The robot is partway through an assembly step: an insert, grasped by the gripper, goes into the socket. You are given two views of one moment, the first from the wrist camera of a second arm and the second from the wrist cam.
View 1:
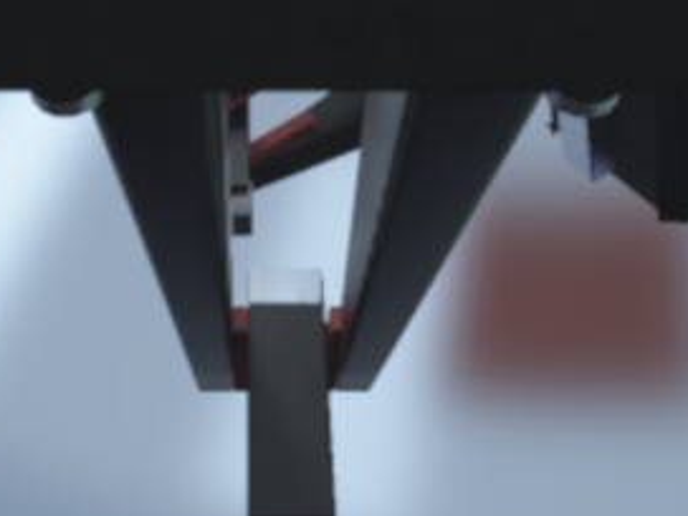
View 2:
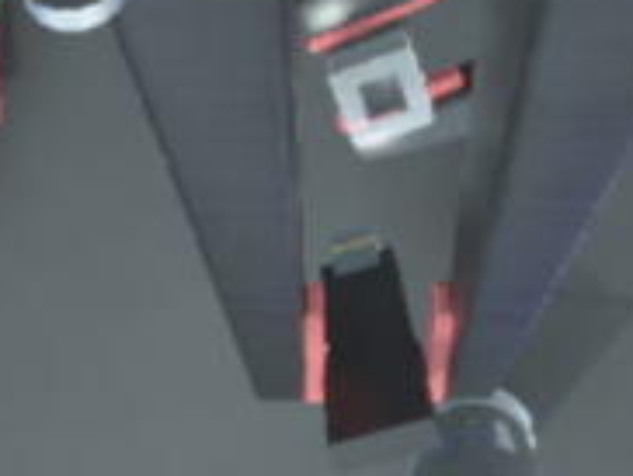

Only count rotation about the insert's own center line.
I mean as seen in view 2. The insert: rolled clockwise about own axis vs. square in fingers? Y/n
no
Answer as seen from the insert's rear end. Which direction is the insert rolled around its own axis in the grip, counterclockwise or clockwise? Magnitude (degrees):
counterclockwise, 17.2 degrees
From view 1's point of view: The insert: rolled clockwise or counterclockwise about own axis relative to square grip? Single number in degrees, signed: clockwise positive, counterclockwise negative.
17.2
